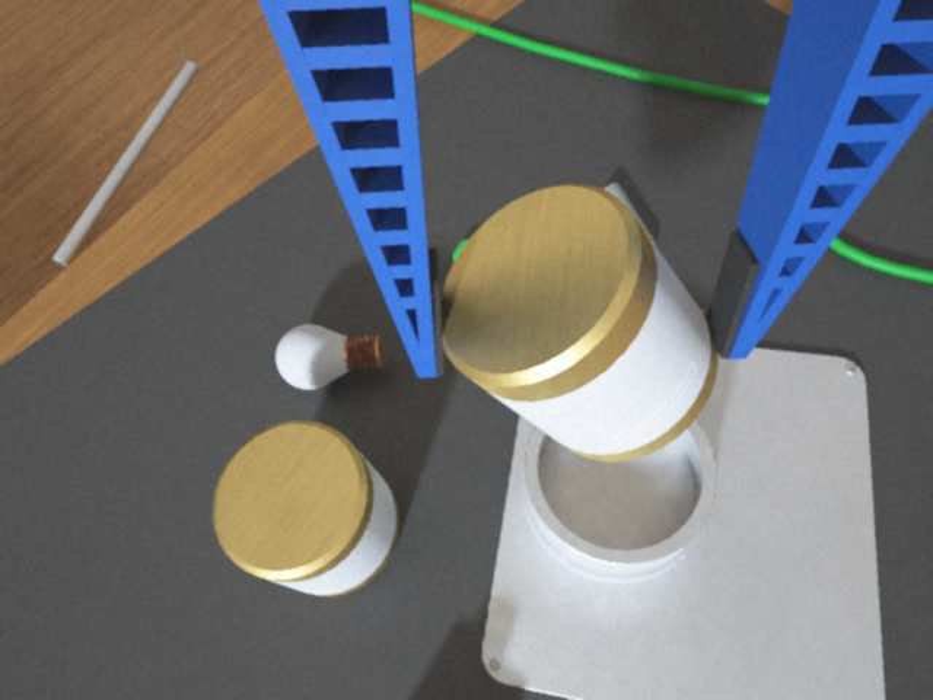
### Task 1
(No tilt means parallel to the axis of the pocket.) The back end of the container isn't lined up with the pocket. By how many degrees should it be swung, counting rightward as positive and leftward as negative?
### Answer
+28°
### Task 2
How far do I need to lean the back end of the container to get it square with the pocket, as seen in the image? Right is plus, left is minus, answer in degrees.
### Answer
28°
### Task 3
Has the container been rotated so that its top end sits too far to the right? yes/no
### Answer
no
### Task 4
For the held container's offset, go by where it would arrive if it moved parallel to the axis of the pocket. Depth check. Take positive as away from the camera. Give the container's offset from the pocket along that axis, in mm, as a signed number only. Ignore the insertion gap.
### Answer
+10.3
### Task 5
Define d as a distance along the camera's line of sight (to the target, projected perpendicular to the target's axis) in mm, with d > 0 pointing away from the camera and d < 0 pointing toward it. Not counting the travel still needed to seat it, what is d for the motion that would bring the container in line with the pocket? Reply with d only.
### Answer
-10.3
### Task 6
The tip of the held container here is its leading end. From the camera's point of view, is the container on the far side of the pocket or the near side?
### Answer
The far side
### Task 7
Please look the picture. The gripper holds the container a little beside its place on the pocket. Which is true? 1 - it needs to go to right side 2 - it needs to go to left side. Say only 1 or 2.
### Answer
1
